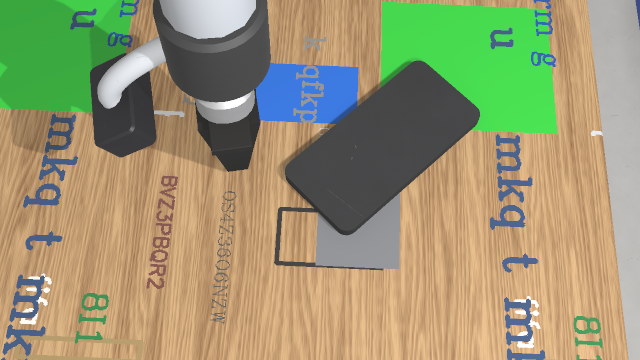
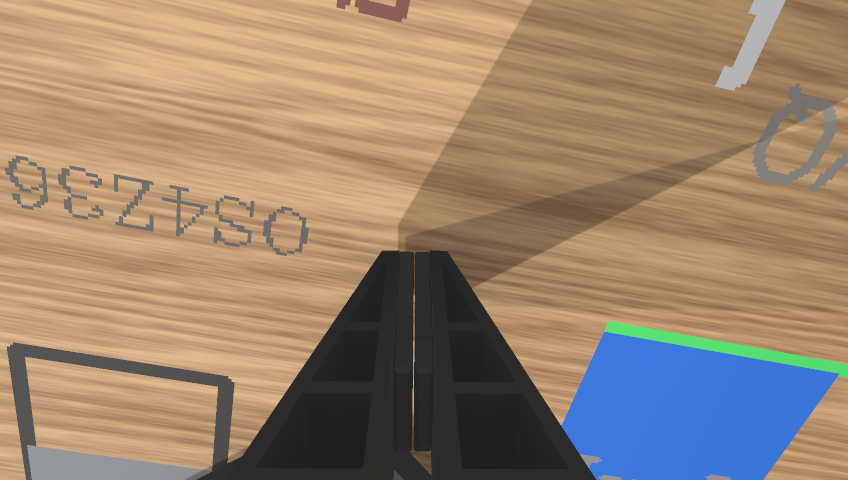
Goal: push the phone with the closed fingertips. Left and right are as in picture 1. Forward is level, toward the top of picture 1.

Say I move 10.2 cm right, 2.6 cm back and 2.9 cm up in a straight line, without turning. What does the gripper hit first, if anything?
Nothing
